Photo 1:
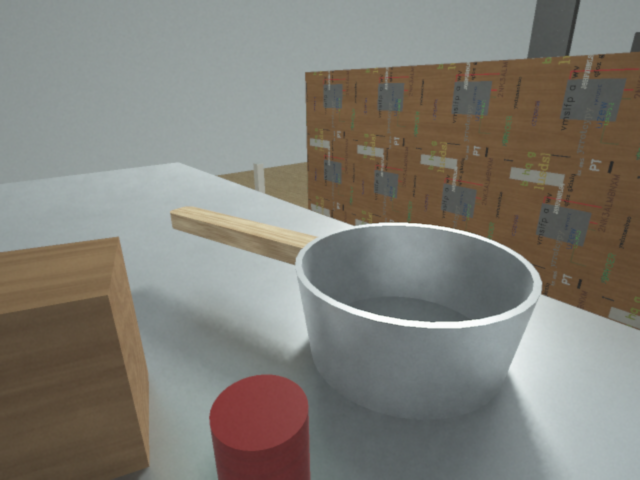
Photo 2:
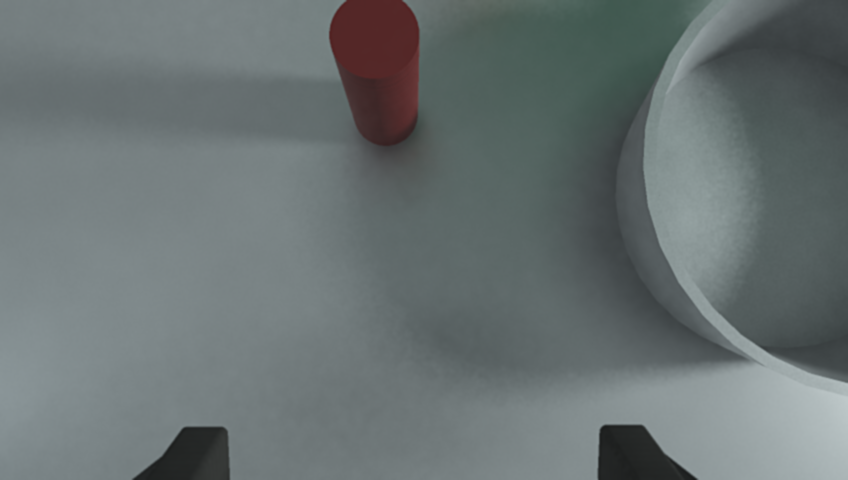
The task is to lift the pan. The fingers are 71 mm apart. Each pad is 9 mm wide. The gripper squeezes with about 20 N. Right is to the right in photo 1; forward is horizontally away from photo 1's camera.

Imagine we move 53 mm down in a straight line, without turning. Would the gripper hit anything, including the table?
No
